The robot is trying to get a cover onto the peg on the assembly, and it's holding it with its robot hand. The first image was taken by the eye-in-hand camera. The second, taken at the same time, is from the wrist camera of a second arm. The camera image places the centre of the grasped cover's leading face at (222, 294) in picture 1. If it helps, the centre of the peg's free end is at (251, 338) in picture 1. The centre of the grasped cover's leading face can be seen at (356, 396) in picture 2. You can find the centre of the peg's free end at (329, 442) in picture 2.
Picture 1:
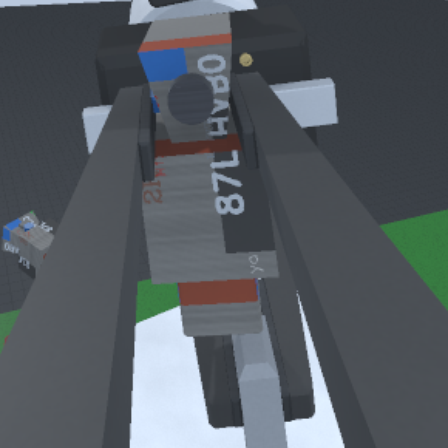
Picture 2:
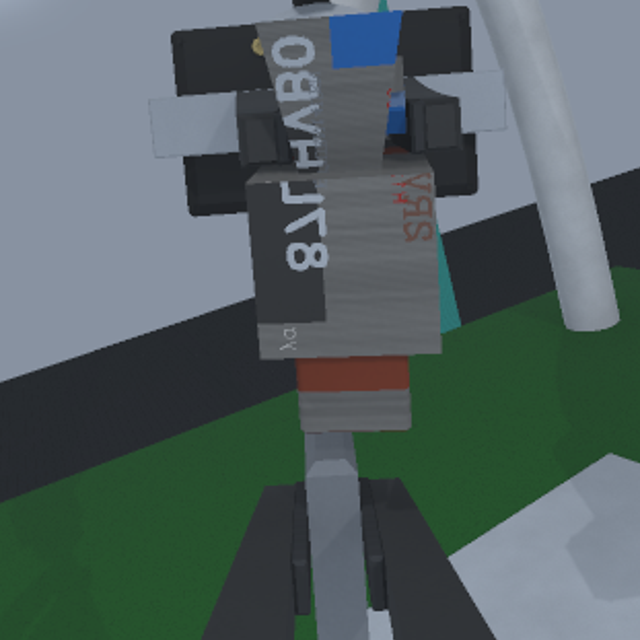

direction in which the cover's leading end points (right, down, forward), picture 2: [0.08, 0.98, 0.19]
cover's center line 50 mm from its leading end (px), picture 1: (192, 65)
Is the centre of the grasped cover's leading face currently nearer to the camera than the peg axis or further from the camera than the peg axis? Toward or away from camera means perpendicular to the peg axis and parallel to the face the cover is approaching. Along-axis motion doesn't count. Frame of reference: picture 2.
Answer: nearer
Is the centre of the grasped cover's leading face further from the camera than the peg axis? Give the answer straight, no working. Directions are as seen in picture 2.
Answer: no
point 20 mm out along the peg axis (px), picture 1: (239, 248)
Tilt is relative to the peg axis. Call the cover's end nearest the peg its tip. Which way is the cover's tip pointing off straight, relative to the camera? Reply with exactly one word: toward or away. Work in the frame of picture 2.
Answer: away
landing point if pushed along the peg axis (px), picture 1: (227, 331)
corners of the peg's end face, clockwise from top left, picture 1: (236, 316), (257, 314), (267, 362), (244, 365)
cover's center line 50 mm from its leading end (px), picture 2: (336, 75)
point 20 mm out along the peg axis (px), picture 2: (320, 322)
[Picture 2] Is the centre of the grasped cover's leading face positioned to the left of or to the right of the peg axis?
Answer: right
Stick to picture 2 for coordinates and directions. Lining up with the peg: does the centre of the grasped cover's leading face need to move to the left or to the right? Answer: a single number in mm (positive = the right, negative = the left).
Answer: -4.9
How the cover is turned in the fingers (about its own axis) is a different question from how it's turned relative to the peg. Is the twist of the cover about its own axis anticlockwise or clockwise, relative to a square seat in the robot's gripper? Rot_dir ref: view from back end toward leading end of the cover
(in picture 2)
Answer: clockwise
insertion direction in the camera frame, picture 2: [0.08, 0.99, 0.13]
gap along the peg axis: 8.5 mm
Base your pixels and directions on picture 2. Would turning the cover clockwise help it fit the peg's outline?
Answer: No.
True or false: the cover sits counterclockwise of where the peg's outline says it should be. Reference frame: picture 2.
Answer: False.
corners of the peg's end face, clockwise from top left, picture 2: (314, 426), (341, 424), (345, 459), (315, 460)
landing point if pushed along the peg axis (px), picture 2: (360, 447)
